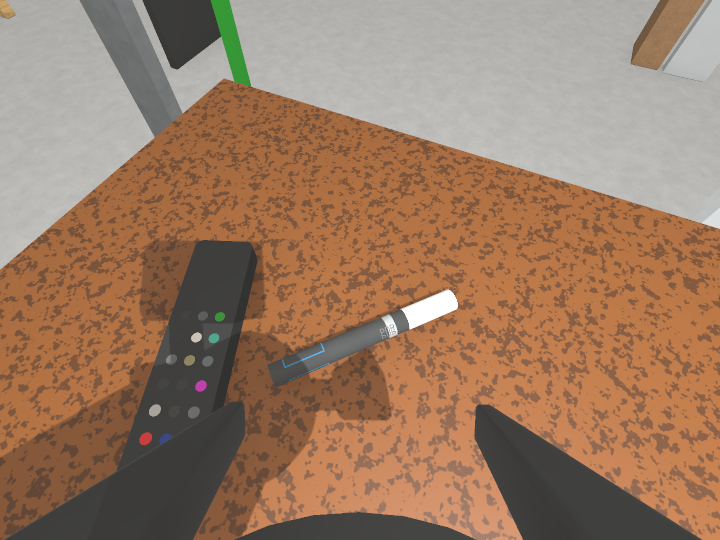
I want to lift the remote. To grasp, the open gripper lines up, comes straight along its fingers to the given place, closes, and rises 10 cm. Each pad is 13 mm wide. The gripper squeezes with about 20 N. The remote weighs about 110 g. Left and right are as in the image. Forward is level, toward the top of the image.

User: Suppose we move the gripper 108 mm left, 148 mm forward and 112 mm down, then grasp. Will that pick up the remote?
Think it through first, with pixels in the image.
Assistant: Open fingertips: [176, 251] and [273, 252]
Their height above the table: 11 mm
Way in: clear.
The fingers overlap it by 14 mm from their tips.
Width at the pads: 45 mm
Once gripped, the pads press on it head-on.
Weight: about 110 g
Center of mass: [199, 348]
The pads can hold that.
Answer: Yes.
